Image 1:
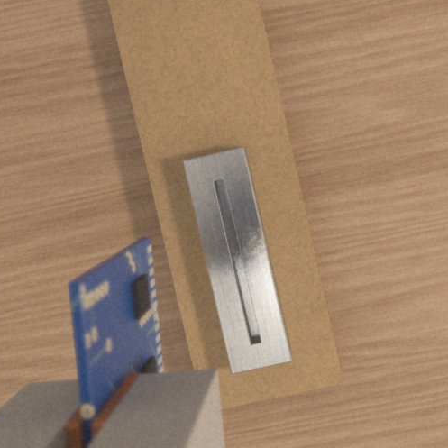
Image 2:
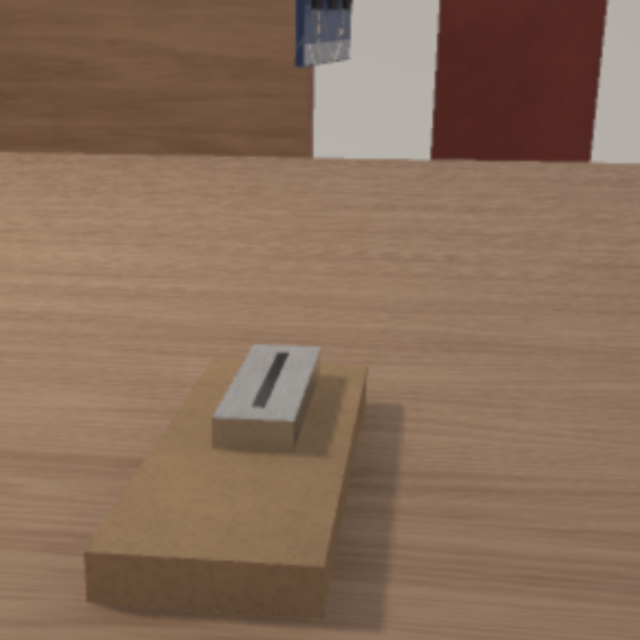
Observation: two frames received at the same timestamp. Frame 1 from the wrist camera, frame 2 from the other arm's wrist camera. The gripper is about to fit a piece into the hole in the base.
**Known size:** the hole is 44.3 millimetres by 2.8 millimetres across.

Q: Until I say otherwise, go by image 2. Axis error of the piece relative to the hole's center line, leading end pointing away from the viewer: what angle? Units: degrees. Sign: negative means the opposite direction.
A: 0

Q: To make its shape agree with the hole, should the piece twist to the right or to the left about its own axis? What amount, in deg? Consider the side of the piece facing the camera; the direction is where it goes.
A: right, 8°

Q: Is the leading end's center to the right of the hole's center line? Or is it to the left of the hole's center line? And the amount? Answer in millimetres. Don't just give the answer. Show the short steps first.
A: Leading end at (324, 63), hole at (271, 377)
Gap along the axis ≈ 64.6 mm
Pushed straight in, it lands at (316, 374)
Its miss has a component of 45.5 px to the right
Scale that way ≈ 4.53 px/mm
Offset = 45.5 / 4.53 = 10.0 mm
So: right, 10.0 mm

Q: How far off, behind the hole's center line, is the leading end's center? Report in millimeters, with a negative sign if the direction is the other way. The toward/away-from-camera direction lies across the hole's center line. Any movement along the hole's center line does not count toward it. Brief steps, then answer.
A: Leading end at (324, 63), hole at (271, 377)
Gap along the axis ≈ 64.6 mm
Pushed straight in, it lands at (316, 374)
Its miss has a component of 4.2 px away from the viewer
Scale that way ≈ 1.23 px/mm
Offset = 4.2 / 1.23 = 3.4 mm
So: 3.4
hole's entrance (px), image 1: (237, 262)
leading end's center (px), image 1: (157, 354)
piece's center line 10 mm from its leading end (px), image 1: (146, 371)
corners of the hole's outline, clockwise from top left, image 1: (213, 181), (223, 178), (260, 342), (250, 344)
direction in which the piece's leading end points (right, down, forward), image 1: [0.02, -0.05, 1.00]
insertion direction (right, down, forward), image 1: [0.02, -0.05, 1.00]
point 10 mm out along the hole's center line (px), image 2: (271, 333)
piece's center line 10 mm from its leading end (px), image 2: (325, 9)
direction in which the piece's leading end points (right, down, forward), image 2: [0.00, 0.92, 0.39]
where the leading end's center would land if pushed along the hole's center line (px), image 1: (205, 286)

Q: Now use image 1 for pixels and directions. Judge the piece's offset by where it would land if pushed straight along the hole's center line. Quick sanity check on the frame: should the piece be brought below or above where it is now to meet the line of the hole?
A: Above
